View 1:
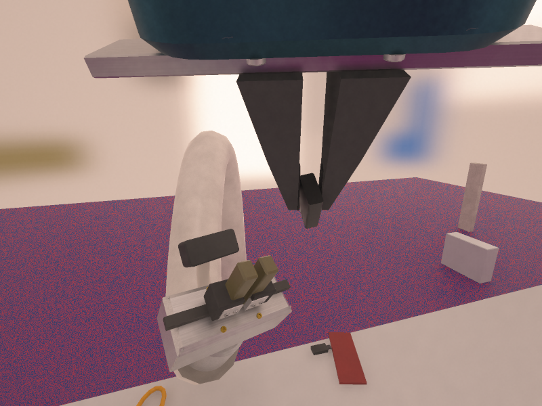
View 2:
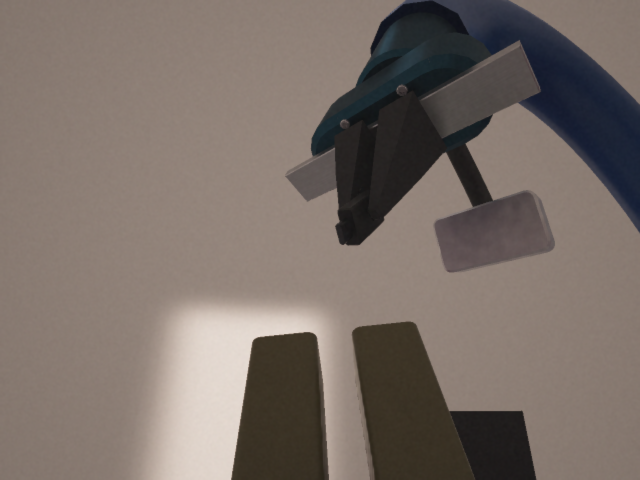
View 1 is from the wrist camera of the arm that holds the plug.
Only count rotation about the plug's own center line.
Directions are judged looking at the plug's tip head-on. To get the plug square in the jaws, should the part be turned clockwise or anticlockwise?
anticlockwise

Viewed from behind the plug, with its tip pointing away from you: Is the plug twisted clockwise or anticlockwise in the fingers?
anticlockwise

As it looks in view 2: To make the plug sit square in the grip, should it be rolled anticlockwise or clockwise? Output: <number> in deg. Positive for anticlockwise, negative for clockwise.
+14

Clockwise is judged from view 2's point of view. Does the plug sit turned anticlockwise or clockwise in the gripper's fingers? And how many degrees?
clockwise, 14°
